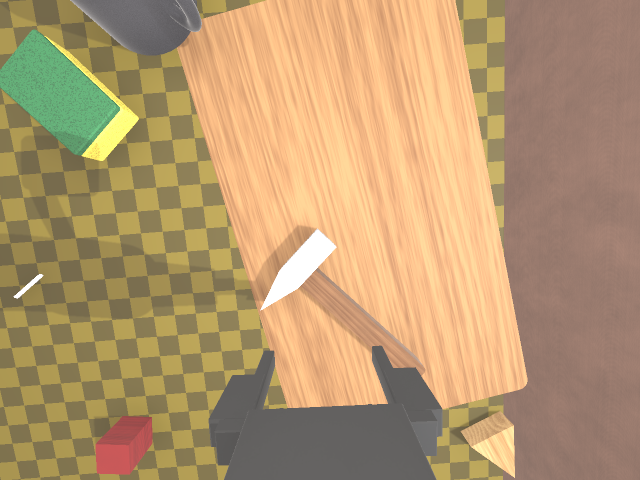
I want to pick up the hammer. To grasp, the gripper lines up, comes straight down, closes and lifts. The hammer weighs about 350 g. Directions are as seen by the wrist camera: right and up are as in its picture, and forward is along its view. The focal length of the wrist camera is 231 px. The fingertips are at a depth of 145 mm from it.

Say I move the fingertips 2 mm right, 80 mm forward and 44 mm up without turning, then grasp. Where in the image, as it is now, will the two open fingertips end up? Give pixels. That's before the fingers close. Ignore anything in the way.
(293, 270) and (355, 268)

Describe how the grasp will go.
A finger hits the hammer on the way in.

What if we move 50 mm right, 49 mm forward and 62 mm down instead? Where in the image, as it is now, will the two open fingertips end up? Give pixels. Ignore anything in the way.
(345, 402) and (418, 399)

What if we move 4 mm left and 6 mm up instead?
(267, 349) and (364, 344)

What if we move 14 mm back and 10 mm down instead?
(270, 387) and (377, 383)

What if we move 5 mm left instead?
(267, 358) and (363, 353)

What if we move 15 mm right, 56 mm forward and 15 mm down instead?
(305, 342) and (375, 339)

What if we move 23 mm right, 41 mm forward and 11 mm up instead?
(312, 318) and (388, 315)

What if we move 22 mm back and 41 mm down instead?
(266, 456) and (381, 450)
